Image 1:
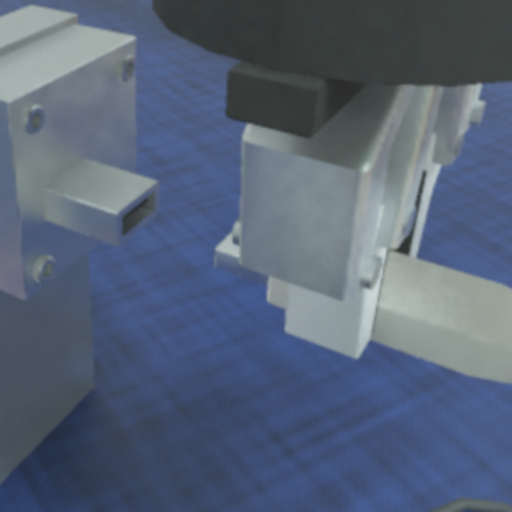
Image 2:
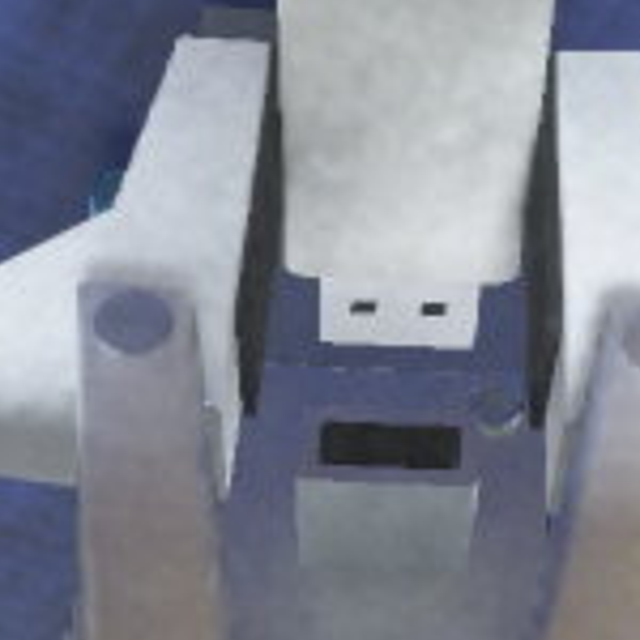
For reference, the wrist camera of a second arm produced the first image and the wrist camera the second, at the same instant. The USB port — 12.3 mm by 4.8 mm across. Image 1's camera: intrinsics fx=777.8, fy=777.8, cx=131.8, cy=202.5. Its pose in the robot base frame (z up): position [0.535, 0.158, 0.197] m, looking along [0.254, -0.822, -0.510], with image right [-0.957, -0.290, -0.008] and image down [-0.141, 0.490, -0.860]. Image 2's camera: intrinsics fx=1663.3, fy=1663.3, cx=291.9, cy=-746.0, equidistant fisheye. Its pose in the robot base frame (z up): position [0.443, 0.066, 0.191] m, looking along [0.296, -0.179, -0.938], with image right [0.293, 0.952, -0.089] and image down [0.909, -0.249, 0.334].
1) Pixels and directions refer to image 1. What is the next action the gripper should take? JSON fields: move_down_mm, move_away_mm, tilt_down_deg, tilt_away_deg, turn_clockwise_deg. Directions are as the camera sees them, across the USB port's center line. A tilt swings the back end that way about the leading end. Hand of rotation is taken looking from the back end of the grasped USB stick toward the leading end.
{"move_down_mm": 0.0, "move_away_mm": 0.0, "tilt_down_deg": 0, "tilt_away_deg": 0, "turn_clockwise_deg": 0}
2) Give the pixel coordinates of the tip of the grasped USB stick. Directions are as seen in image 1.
(228, 243)
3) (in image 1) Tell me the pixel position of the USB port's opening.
(139, 213)
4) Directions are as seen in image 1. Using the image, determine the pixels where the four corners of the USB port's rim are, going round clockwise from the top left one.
(122, 216), (154, 190), (154, 210), (122, 236)
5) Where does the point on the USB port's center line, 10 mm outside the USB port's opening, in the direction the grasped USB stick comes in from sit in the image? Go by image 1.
(181, 227)
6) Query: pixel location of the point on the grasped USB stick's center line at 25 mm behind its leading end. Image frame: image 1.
(354, 285)
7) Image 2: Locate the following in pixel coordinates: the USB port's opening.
(389, 445)
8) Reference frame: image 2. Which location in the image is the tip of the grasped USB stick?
(397, 324)
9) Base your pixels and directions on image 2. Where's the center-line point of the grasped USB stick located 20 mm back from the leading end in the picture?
(406, 175)
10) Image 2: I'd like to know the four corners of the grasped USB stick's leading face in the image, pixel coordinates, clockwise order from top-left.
(323, 298), (474, 304), (473, 349), (319, 343)
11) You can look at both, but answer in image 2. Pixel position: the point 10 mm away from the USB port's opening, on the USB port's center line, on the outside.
(393, 390)
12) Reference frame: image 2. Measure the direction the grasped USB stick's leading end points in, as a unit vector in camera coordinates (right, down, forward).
[0.01, 0.94, 0.34]
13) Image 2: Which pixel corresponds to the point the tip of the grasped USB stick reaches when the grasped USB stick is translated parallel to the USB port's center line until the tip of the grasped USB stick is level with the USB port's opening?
(390, 445)
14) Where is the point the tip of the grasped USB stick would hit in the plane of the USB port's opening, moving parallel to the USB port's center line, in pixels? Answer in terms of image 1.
(138, 213)
